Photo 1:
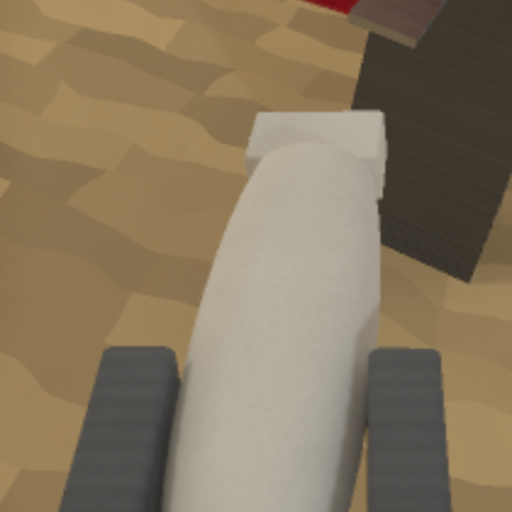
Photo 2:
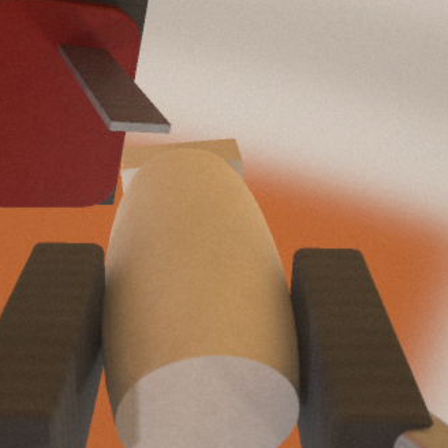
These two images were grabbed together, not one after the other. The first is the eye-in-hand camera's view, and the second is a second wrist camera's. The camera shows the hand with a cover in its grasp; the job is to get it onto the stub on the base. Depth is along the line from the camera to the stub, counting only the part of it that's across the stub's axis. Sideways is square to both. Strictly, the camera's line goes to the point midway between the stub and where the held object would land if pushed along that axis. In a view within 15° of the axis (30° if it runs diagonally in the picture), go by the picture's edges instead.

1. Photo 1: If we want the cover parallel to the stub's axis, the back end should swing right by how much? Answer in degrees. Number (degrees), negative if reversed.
-17.7
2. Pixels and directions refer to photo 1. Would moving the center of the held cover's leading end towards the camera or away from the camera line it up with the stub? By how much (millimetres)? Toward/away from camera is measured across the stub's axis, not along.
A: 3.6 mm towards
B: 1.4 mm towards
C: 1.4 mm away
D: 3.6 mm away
A
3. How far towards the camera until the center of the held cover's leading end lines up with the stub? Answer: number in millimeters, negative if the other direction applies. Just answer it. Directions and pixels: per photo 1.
3.6
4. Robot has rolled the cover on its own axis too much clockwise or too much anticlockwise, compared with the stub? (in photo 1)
anticlockwise
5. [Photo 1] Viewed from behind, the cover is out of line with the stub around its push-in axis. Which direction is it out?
Counterclockwise
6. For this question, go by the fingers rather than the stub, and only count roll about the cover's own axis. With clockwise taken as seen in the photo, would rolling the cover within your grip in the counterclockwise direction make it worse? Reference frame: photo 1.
Yes
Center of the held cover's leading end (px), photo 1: (322, 131)
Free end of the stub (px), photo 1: (381, 30)
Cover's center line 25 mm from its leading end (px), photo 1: (303, 239)
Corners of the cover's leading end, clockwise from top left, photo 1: (256, 111), (383, 110), (387, 151), (264, 151)
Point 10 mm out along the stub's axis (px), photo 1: (362, 54)
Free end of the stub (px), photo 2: (141, 127)
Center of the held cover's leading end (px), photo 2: (181, 164)
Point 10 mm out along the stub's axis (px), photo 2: (153, 144)
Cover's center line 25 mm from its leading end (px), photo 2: (187, 220)
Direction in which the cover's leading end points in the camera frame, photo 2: [-0.10, -0.39, 0.92]
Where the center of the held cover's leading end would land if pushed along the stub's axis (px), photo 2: (138, 110)
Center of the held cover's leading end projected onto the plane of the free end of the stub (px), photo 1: (383, 49)
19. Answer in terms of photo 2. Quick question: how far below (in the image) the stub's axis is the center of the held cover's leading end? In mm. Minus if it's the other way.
-4.5
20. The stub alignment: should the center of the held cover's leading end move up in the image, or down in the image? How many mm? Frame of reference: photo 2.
4.5 mm down
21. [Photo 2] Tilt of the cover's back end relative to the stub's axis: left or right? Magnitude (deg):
17.4° left
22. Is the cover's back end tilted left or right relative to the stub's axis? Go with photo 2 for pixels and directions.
Left
